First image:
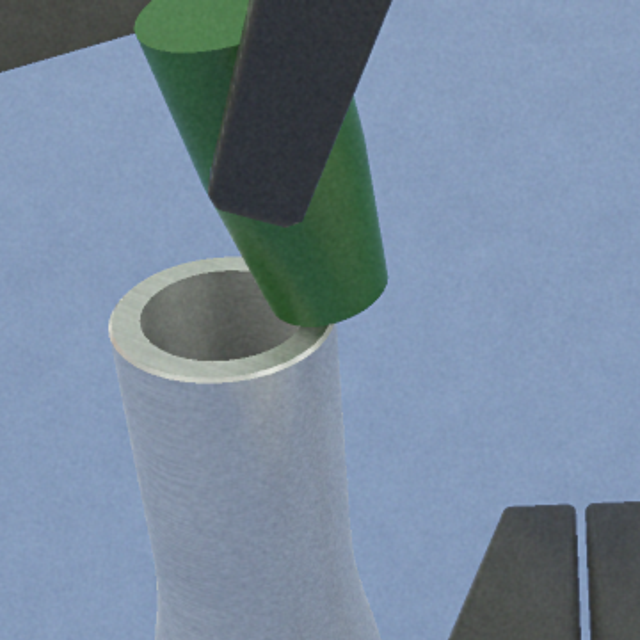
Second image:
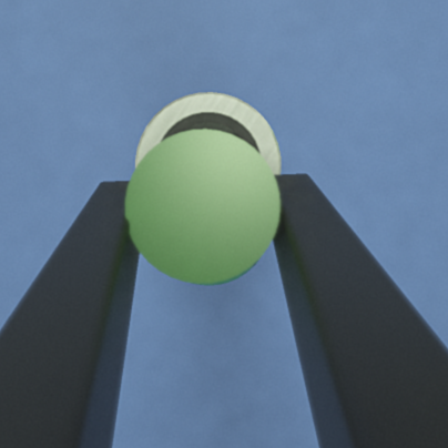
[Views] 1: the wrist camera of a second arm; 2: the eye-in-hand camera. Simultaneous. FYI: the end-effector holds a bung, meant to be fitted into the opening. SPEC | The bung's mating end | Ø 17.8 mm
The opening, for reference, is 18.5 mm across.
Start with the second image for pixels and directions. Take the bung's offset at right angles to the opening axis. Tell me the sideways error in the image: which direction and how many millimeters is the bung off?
Right, 1.0 mm
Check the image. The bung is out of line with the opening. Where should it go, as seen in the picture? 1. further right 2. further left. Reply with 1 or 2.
2
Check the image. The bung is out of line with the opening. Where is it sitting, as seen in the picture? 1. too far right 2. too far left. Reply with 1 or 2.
1
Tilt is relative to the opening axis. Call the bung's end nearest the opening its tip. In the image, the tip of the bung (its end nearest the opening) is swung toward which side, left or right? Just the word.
right
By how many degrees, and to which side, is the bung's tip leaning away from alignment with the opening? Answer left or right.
3 degrees, right
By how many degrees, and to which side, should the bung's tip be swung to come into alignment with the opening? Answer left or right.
3 degrees, left
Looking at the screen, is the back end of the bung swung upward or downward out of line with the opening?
upward
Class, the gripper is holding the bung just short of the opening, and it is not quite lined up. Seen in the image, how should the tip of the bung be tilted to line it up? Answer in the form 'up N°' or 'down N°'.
up 12°
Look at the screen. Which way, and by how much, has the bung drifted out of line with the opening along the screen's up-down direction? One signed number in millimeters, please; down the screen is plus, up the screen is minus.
+12.0 mm
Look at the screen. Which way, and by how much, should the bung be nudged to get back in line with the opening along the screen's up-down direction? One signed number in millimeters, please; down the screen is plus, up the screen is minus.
-12.0 mm
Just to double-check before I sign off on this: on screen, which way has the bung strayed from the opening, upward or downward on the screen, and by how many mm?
Downward, 12.0 mm
